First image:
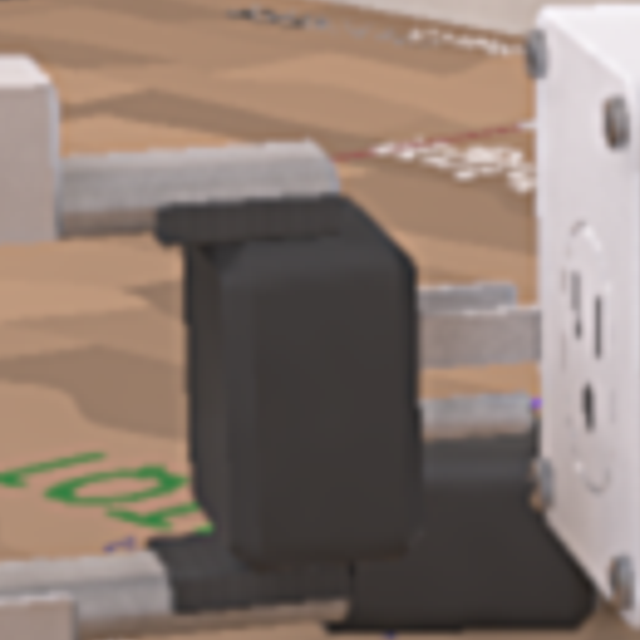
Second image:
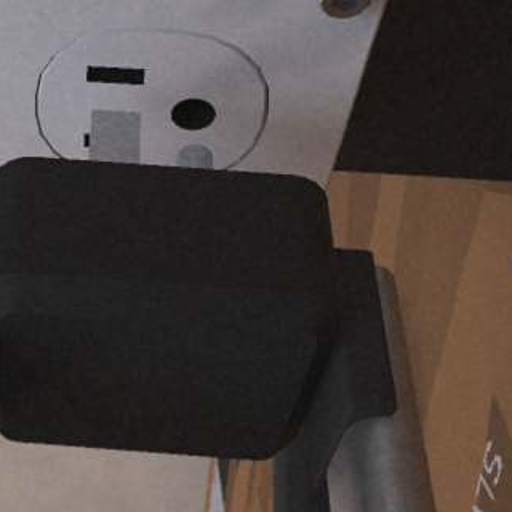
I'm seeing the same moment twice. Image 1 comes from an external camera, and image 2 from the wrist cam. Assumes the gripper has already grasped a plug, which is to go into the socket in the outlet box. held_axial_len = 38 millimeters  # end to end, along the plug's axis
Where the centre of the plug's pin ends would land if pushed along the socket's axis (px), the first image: (587, 359)

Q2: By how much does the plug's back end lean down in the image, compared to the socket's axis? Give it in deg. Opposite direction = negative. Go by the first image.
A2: 1
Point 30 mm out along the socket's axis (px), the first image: (334, 373)

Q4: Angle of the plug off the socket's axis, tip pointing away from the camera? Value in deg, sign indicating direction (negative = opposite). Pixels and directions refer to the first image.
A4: 2

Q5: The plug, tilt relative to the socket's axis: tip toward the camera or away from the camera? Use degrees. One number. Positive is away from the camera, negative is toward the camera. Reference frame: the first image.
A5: 2
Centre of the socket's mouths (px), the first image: (588, 358)

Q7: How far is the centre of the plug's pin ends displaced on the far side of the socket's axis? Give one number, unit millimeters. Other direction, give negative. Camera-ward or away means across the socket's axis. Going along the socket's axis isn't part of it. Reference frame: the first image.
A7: 0.5
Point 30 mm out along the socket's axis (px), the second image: (144, 288)
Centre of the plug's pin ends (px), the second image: (150, 151)
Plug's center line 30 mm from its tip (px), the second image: (147, 333)
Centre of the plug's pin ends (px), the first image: (528, 363)
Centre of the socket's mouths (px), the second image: (150, 112)
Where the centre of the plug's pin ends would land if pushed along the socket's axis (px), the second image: (151, 114)
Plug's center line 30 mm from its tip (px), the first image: (275, 383)
